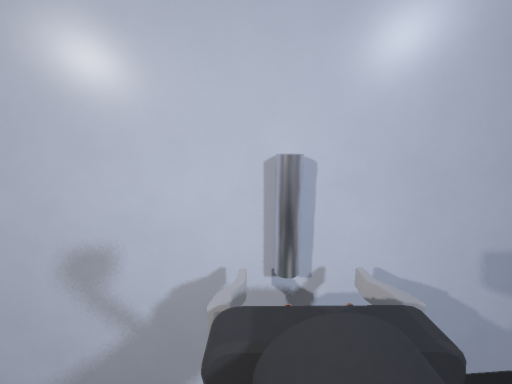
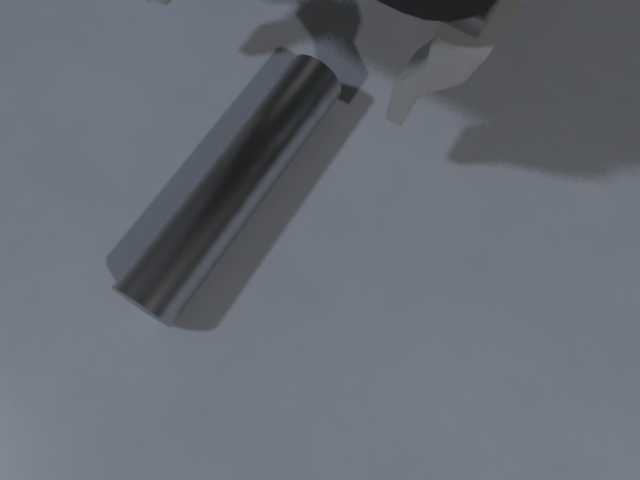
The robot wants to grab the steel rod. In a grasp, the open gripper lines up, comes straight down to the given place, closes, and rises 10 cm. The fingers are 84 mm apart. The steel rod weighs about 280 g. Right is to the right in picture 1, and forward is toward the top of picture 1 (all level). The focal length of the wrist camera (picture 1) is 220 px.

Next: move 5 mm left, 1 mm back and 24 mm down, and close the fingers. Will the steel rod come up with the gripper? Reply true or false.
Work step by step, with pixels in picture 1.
Open fingertips: (242, 262) and (337, 261)
Their height above the table: 5 mm
Way in: clear.
The fingers overlap it by 16 mm from their tips.
Width at the pads: 21 mm
Once gripped, the pads press on it head-on.
Weight: about 280 g
Center of mass: (288, 216), 45 mm horizontally from the middle of where it's gripped
The pads can hold that.
Answer: true
